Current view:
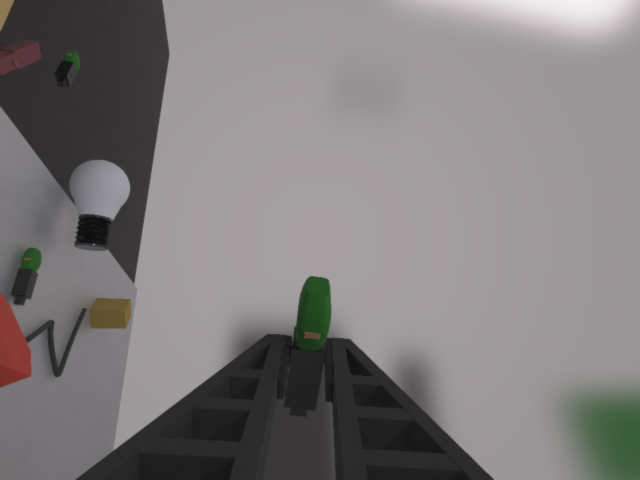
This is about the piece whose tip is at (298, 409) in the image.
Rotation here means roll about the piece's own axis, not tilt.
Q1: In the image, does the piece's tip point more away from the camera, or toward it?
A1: Away
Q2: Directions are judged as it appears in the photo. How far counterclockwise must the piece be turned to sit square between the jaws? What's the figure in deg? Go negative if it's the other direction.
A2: 0
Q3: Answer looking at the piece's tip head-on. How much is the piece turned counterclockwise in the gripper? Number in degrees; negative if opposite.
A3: 0
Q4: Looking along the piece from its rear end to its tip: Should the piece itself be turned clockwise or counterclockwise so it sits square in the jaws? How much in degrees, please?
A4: 0°
